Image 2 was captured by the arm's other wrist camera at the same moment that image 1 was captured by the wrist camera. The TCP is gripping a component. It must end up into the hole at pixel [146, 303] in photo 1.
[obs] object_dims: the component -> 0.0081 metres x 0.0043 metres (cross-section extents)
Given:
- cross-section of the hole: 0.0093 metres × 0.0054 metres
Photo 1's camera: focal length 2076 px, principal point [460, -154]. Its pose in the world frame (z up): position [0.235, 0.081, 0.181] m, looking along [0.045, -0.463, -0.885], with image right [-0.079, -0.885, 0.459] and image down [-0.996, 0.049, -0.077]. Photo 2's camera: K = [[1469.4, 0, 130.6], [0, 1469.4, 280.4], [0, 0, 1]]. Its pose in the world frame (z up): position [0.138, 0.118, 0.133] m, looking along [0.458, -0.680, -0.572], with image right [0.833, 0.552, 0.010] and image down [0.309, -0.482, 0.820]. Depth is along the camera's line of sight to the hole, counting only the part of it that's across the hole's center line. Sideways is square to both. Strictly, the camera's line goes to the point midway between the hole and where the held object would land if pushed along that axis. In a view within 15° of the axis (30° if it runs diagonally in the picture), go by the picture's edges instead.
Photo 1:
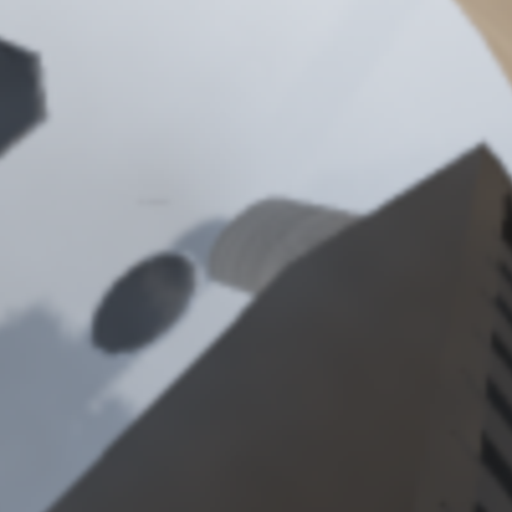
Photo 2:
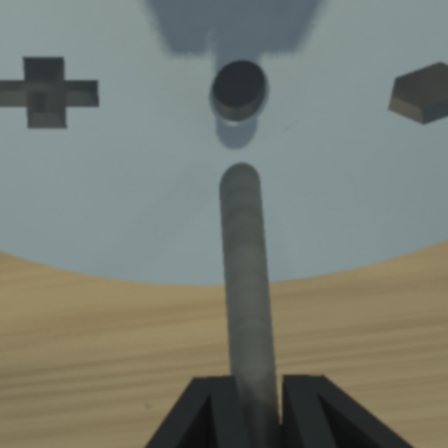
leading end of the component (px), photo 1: [251, 240]
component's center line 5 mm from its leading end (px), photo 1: [276, 247]
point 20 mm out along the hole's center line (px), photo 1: [246, 340]
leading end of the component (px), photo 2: [239, 187]
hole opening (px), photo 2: [239, 94]
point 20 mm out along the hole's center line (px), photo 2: [250, 253]
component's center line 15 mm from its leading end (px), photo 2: [248, 307]
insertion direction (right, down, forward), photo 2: [-0.01, -0.82, 0.57]
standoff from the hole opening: 6 mm
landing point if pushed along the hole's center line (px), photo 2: [236, 142]
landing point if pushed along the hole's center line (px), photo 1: [221, 232]
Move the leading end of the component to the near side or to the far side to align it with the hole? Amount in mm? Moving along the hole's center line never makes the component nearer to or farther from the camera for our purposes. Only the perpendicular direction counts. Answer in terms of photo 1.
near side, 4 mm
